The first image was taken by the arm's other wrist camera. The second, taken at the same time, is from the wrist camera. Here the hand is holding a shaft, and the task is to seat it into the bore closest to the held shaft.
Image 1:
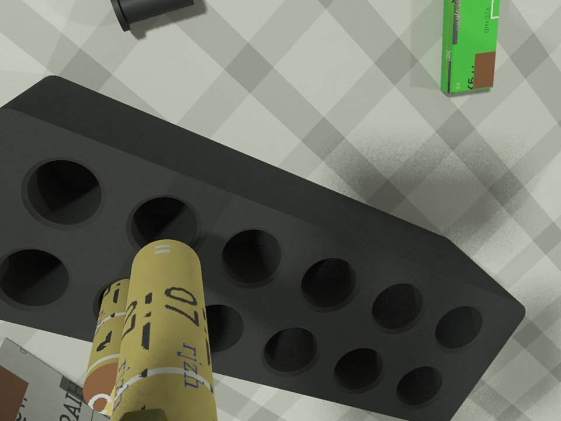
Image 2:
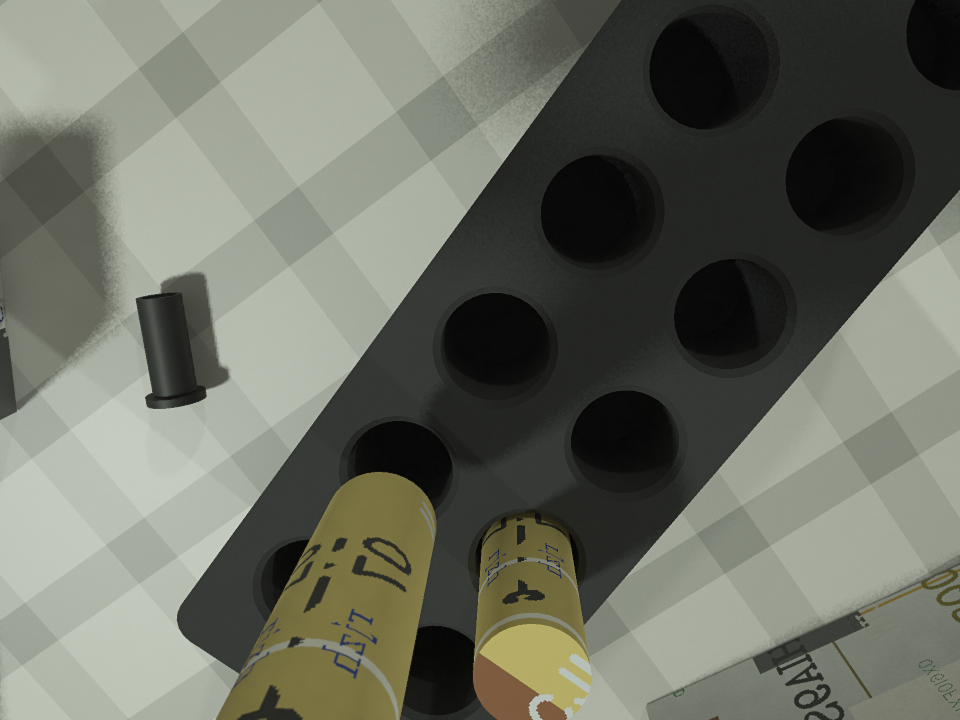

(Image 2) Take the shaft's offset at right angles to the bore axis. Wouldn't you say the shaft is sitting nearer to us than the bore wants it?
Yes
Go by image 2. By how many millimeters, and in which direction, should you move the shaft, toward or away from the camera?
0.8 mm away from the camera
